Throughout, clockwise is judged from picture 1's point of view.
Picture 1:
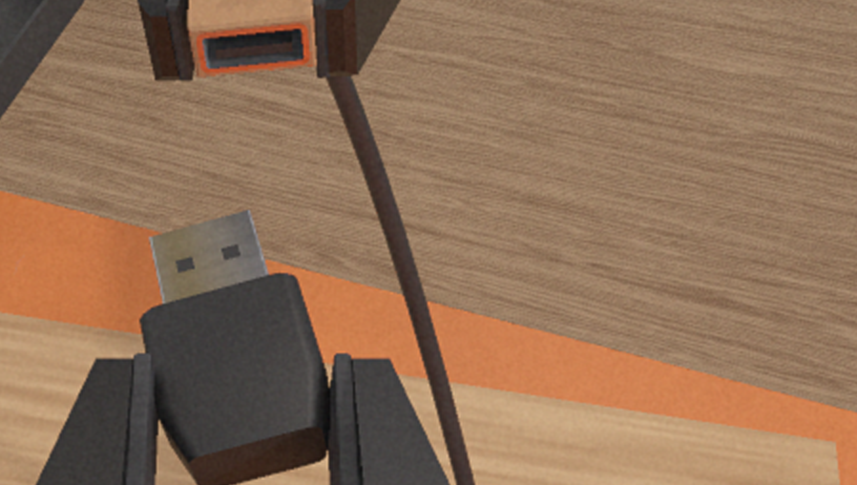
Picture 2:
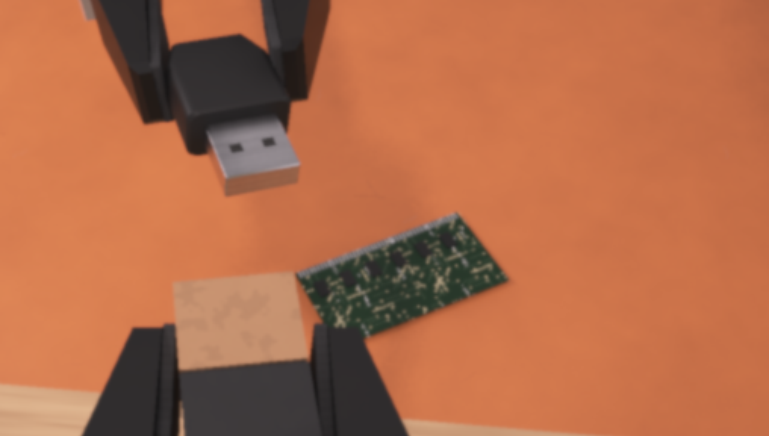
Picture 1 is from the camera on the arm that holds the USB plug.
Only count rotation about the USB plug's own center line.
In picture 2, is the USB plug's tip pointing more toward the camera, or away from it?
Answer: toward

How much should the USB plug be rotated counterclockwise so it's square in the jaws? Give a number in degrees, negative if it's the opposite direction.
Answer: -10
